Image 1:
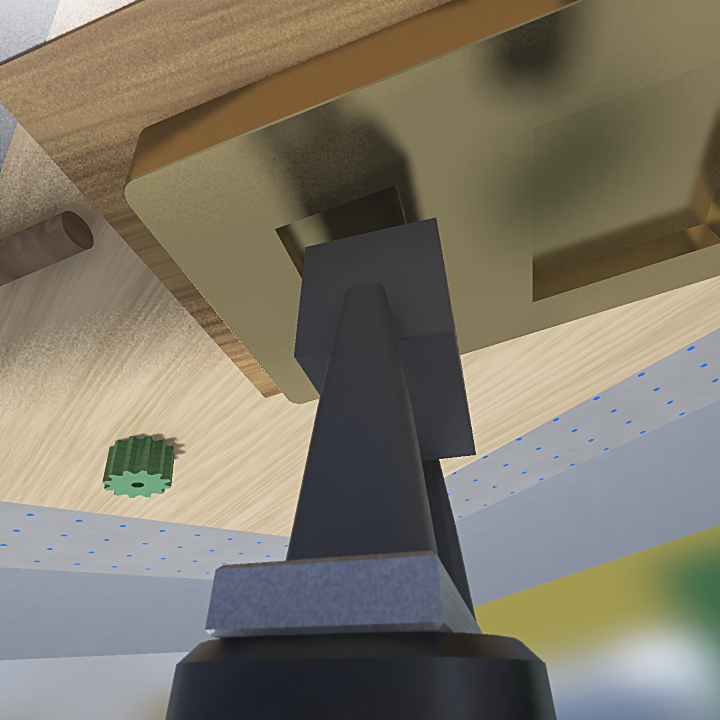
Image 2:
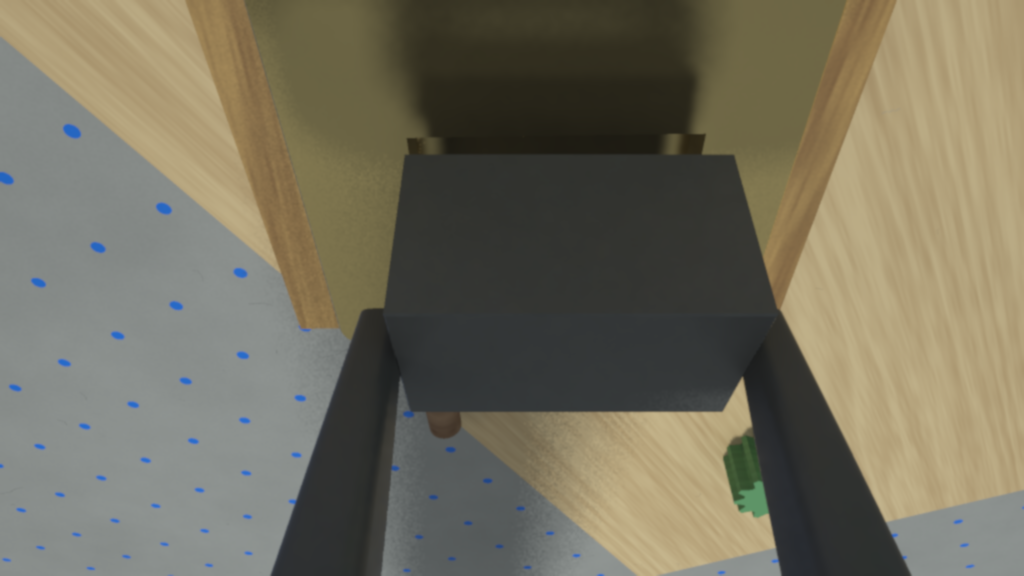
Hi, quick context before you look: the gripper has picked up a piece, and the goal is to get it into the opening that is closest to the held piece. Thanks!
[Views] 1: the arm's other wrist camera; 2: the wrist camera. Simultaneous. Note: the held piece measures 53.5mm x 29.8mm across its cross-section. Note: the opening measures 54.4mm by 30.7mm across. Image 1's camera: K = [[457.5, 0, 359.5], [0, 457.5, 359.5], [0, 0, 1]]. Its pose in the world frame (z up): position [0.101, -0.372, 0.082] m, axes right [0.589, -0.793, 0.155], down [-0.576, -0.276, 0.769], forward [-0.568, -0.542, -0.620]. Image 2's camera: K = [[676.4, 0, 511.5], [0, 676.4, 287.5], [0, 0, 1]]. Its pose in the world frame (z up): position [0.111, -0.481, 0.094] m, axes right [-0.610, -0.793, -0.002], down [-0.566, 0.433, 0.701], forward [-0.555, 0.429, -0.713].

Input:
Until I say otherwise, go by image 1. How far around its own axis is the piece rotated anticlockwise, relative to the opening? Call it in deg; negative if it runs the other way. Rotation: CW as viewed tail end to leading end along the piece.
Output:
-1
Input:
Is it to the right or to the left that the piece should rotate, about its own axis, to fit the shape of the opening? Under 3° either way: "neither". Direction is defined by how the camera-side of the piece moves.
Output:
neither
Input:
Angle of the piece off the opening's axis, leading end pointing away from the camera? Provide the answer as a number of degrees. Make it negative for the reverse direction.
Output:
-1
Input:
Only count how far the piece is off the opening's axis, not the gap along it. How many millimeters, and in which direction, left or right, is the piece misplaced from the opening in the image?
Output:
5.6 mm, right
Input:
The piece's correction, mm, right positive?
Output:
-5.6 mm
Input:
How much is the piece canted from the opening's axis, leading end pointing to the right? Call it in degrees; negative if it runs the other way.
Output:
9
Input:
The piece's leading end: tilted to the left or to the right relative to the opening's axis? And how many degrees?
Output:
9° right
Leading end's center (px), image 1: (394, 310)
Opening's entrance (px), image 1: (366, 286)
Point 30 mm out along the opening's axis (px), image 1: (387, 370)
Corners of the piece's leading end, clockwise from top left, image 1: (305, 246), (436, 216), (460, 358), (366, 373)
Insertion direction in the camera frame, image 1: [-0.16, -0.77, 0.62]
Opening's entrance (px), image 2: (553, 203)
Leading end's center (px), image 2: (563, 215)
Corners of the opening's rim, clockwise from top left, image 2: (406, 137), (706, 133), (679, 259), (424, 262)
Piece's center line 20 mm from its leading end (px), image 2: (569, 306)
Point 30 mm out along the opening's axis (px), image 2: (561, 314)
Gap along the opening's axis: 10.8 mm
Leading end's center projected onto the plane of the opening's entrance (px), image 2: (560, 180)
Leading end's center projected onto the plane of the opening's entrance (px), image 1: (386, 283)
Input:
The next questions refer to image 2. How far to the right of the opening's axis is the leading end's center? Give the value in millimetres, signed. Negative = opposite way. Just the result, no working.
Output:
1.7
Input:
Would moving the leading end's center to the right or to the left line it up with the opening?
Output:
Left
